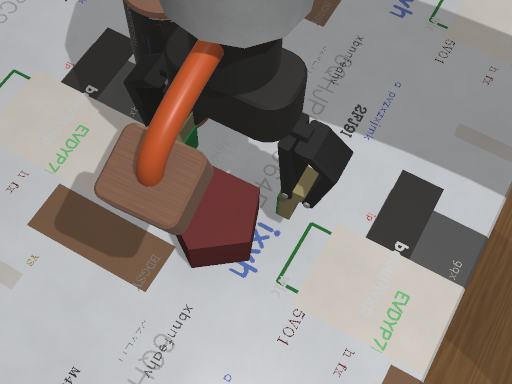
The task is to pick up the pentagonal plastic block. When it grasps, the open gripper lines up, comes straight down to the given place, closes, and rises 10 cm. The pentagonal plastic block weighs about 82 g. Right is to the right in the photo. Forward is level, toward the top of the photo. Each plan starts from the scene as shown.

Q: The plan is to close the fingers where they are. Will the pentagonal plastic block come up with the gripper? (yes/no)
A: yes

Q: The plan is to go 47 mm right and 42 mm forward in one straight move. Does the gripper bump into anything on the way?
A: Yes.

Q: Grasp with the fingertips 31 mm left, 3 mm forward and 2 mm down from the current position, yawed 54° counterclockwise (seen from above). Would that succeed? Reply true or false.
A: false

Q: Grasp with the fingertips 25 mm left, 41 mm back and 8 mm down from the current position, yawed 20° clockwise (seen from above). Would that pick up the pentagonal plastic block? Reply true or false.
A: true

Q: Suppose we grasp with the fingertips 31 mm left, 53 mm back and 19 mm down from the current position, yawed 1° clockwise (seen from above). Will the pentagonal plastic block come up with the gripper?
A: No.

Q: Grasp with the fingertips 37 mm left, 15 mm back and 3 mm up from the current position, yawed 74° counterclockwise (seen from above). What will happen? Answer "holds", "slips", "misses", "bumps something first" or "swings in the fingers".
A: holds

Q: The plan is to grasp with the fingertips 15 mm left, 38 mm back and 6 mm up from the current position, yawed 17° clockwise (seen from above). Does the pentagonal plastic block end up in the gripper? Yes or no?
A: Yes

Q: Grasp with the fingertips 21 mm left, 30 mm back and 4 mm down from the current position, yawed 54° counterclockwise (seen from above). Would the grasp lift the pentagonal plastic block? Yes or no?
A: No

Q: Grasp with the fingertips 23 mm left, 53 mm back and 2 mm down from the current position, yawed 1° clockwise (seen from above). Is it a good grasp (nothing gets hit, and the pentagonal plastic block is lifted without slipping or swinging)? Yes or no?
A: No
